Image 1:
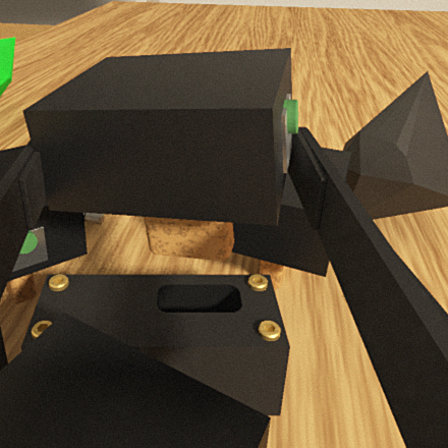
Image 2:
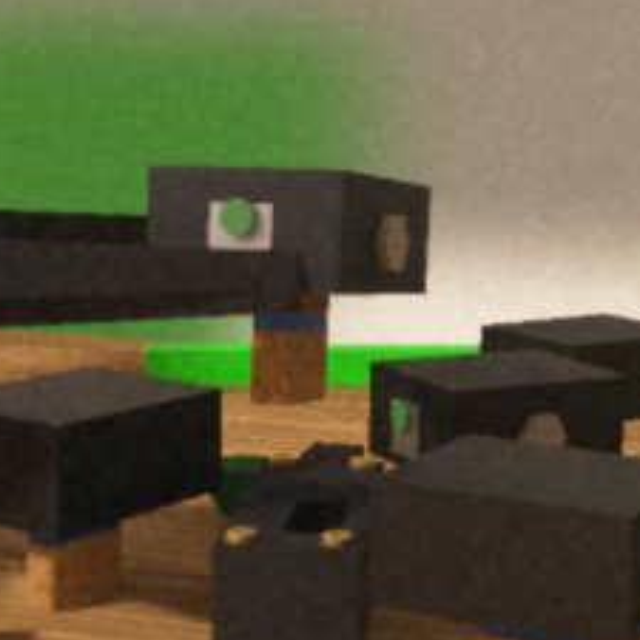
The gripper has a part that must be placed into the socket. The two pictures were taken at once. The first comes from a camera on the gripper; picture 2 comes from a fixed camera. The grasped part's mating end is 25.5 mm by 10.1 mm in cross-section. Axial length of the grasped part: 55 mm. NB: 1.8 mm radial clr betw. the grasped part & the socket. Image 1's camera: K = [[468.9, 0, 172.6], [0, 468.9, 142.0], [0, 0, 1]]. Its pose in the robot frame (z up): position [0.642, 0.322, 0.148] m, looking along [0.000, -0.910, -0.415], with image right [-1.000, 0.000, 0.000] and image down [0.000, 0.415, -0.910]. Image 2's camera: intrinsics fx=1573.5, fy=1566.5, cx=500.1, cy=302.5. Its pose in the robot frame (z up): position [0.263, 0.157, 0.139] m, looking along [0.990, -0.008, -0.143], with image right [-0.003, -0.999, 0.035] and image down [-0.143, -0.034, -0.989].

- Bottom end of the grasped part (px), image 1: x=191, y=247
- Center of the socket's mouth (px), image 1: x=199, y=298
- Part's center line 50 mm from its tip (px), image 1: x=171, y=93
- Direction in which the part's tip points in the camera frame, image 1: [0.12, 0.91, 0.40]
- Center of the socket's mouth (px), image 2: x=318, y=515
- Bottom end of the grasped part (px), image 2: x=288, y=401
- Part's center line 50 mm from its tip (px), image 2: x=296, y=195
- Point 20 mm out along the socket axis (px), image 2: x=319, y=435
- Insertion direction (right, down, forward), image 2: [-0.03, 0.99, 0.14]
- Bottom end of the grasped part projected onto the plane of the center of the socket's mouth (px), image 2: x=286, y=511
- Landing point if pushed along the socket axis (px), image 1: x=190, y=315

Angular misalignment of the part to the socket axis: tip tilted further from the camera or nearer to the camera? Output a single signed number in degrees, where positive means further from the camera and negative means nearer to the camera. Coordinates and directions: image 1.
0

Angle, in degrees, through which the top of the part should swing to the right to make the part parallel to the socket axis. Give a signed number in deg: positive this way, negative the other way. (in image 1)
+7

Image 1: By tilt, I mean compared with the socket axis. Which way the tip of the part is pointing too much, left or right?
It points too much to the right.

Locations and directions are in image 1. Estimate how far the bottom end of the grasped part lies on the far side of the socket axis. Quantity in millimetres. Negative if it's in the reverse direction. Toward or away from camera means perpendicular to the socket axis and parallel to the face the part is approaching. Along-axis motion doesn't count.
-8

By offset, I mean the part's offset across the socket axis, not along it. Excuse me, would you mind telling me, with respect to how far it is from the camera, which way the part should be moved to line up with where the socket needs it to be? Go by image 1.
Farther from the camera

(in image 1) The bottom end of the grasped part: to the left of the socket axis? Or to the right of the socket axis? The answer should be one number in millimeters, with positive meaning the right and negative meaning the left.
-3

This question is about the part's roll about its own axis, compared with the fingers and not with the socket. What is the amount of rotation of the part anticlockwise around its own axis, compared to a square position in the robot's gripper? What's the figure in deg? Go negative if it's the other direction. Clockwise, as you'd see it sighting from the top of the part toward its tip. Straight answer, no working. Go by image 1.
-17

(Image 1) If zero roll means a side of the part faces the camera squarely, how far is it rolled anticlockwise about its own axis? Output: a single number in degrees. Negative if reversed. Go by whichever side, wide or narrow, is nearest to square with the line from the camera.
-20

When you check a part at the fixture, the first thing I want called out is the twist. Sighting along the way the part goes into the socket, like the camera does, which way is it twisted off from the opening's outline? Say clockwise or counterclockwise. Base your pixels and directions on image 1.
clockwise

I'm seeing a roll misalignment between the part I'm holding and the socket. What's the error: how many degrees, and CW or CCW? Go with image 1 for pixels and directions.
17° CW
